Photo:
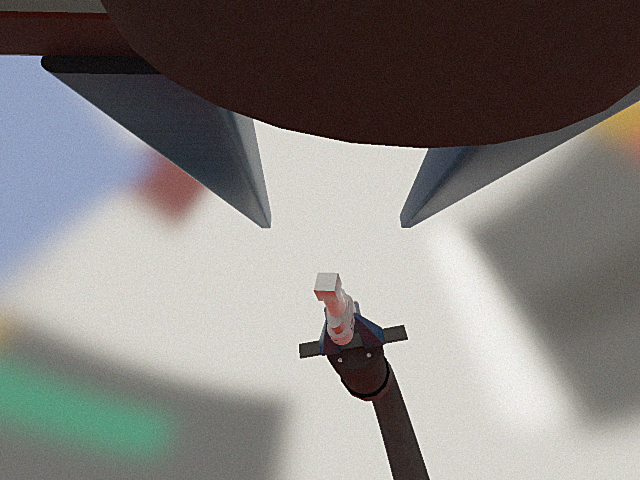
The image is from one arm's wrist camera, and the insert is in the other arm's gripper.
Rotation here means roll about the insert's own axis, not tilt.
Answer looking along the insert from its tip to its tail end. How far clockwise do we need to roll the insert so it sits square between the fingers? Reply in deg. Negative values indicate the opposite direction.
-16
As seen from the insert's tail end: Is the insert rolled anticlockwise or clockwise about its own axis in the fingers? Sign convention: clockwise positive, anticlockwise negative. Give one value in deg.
-16
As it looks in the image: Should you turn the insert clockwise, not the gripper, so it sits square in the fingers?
No
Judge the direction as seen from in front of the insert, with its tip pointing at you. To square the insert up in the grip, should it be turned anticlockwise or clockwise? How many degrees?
Anticlockwise, 16°
